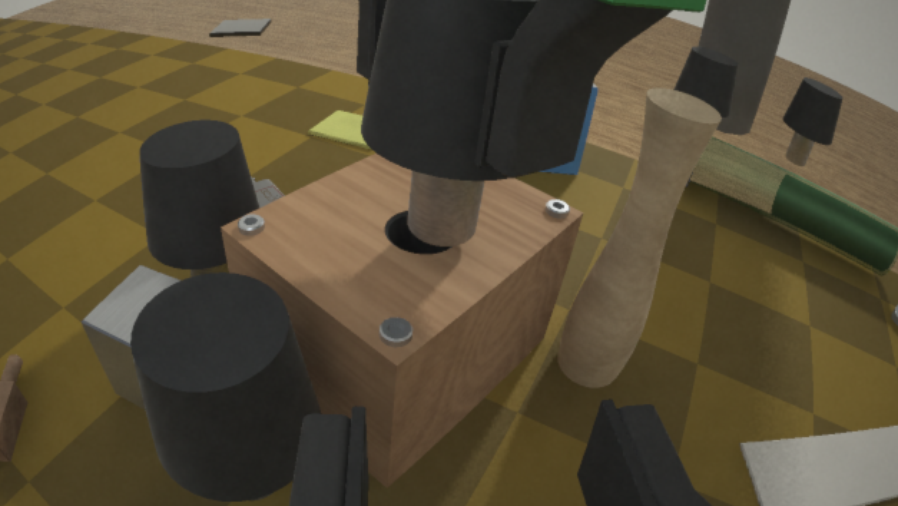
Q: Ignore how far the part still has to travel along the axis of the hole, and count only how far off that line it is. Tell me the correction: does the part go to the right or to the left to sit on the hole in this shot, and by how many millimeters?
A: To the left, 4 millimeters

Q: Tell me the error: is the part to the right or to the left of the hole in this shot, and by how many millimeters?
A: To the right, 4 millimeters

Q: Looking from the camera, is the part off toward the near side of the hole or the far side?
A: Near side

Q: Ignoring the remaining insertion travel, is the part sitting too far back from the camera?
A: No.
